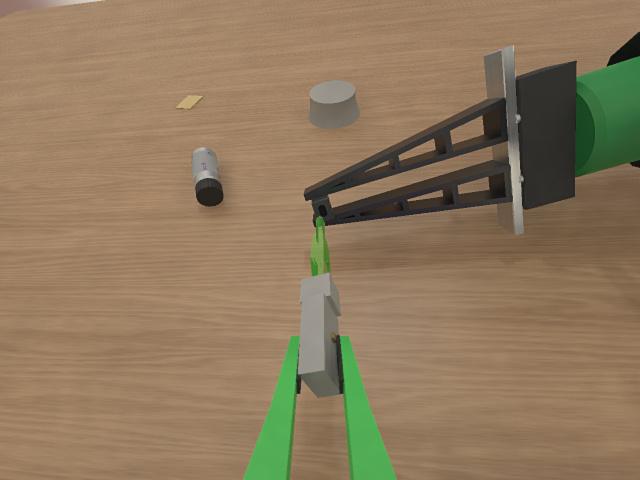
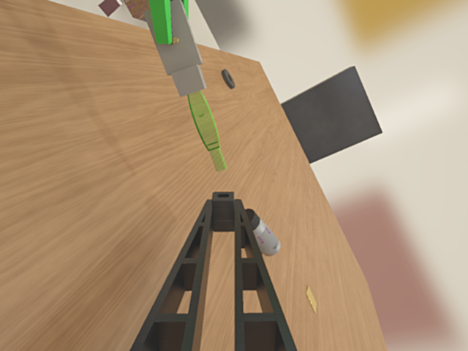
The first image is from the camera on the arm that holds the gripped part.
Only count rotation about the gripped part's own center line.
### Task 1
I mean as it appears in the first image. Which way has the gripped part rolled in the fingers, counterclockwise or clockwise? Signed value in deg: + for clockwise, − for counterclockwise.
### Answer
-19
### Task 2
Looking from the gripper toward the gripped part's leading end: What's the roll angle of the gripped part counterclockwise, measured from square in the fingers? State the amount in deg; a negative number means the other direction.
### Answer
19
